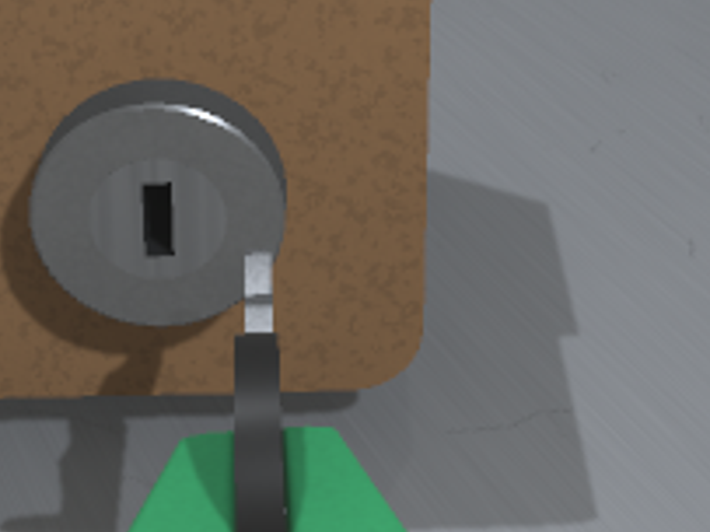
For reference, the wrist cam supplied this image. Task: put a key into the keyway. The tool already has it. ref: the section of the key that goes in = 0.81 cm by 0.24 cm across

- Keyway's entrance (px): (158, 219)
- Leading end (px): (258, 258)
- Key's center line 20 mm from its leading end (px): (259, 370)
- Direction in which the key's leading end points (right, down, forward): [-0.14, -0.40, 0.91]
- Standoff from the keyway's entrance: 11.7 mm
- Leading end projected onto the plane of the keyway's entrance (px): (261, 203)
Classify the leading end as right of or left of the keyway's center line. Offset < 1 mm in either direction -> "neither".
Right
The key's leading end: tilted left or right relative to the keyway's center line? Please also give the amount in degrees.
2 degrees left
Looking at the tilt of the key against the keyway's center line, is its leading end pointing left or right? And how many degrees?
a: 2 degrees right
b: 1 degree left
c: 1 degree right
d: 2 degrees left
d
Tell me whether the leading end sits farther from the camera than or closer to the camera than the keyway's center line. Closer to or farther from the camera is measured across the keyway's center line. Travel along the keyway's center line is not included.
Closer
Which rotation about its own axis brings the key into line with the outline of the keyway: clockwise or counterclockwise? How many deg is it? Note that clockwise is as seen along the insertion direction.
1 degree clockwise
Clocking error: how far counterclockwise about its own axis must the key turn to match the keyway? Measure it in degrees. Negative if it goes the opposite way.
-1
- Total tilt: 2 degrees
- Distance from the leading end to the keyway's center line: 10.8 mm
